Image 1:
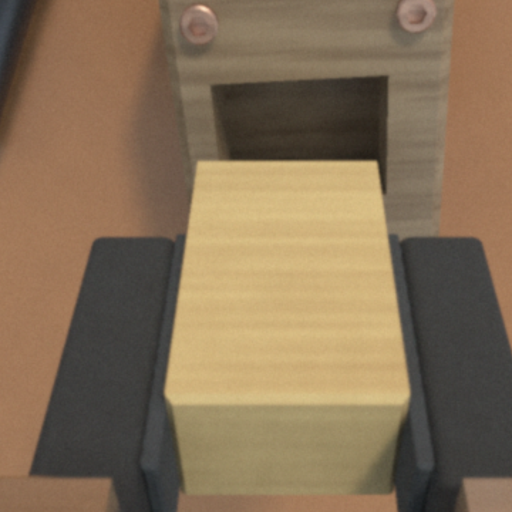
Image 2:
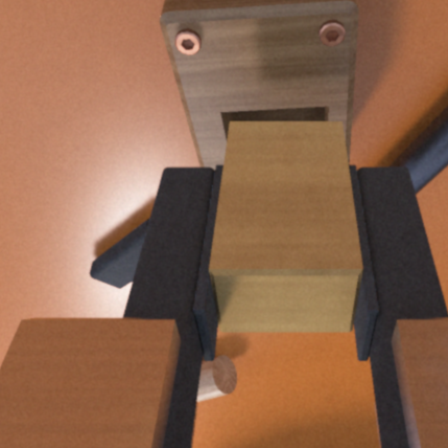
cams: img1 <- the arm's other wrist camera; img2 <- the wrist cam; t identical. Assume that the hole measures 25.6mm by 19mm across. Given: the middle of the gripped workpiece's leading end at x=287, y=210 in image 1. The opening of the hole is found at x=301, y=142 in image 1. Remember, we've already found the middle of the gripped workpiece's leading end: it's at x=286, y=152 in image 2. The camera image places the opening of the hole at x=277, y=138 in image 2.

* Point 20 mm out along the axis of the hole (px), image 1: x=302, y=205
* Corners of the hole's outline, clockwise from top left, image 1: x=209, y=84, x=388, y=75, x=386, y=194, x=223, y=202
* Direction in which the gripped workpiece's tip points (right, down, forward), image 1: [0.00, -0.71, 0.71]
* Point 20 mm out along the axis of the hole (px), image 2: x=277, y=200
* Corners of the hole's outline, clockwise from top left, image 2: x=220, y=112, x=328, y=106, x=328, y=162, x=231, y=167
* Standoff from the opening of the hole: 10.7 mm
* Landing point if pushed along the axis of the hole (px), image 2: x=285, y=120
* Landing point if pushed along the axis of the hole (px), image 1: x=288, y=177
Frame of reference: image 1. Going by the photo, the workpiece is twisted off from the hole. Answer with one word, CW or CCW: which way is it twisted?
CW
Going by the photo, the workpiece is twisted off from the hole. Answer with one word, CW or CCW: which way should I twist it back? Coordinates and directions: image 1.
CCW
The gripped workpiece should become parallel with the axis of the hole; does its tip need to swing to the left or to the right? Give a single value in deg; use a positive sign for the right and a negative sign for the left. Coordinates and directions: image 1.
1
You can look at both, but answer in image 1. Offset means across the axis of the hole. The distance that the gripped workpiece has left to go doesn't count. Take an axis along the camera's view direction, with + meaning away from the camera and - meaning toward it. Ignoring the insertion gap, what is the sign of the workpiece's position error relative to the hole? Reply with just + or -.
+
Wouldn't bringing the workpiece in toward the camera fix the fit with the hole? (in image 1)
Yes
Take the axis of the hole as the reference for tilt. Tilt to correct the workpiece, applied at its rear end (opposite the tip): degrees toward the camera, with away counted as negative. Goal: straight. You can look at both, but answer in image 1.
8°
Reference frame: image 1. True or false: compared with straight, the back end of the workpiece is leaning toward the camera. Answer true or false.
false
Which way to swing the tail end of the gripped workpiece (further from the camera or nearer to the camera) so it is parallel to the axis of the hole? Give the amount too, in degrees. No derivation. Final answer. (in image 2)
Further, 8°
